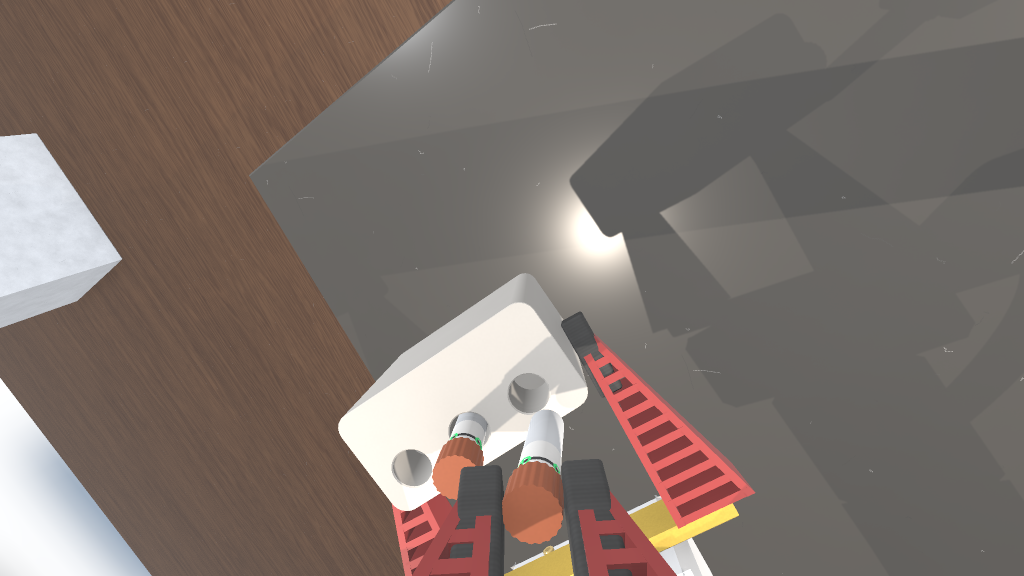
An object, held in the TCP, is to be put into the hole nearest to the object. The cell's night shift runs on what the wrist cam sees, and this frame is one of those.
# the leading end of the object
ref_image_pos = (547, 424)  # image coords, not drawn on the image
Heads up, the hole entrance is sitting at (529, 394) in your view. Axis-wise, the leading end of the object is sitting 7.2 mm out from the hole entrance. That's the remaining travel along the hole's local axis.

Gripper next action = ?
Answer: Swing the object's back end 5° right and 3° farther from the camera, pivoting on its tip. Shift the object 5.3 mm left and 6.6 mm closer to the camera. Then guide it straight in.
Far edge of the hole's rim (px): (529, 413)
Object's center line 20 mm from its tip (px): (541, 454)
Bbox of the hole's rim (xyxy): [508, 374, 549, 413]
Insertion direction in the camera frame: [0.05, -0.16, 0.99]
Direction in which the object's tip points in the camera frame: [0.13, -0.10, 0.99]
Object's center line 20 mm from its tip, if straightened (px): (548, 458)
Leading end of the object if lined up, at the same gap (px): (528, 403)
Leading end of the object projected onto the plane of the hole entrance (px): (546, 414)
